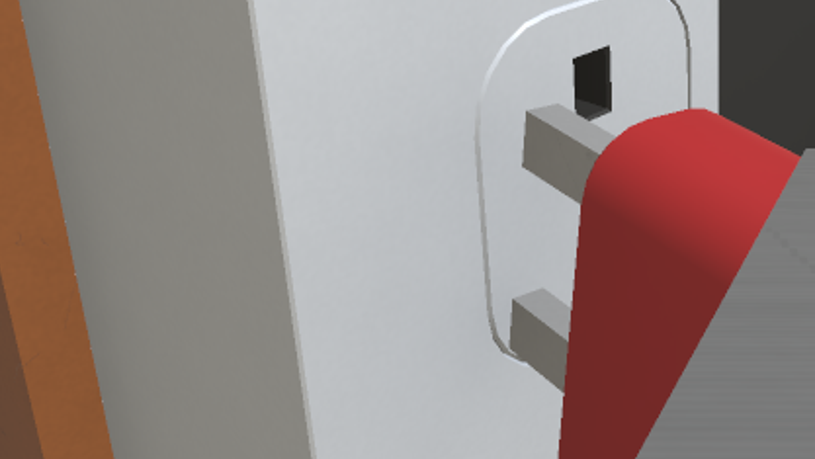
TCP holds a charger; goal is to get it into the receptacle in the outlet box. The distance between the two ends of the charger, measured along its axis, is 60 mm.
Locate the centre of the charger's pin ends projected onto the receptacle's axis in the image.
[615, 180]
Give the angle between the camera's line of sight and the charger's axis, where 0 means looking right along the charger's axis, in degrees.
46 deg
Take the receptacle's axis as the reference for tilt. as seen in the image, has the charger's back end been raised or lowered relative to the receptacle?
it's been lowered.
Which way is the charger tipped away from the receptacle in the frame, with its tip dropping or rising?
rising
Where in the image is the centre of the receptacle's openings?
[596, 173]
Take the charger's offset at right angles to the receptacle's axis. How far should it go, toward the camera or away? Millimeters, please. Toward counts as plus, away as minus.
-10.3 mm
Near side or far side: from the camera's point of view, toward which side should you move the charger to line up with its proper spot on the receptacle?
Far side
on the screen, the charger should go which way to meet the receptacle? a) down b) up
b
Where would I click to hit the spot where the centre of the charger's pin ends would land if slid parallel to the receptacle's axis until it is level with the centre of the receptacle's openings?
[511, 219]
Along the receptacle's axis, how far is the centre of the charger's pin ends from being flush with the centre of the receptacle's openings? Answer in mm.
3.0 mm
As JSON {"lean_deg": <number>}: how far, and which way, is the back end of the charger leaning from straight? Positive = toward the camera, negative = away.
{"lean_deg": 4}
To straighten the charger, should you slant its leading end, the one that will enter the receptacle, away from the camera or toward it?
toward
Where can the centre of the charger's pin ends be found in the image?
[530, 227]
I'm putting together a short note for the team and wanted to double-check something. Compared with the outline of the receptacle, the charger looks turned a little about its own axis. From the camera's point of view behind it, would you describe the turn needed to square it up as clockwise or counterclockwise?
Counterclockwise
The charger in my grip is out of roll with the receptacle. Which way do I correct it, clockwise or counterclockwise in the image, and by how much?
Counterclockwise, by 4°.
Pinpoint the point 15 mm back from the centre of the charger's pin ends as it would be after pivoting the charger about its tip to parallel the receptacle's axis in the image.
[635, 270]
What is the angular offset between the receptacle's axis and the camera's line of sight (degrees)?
50 deg
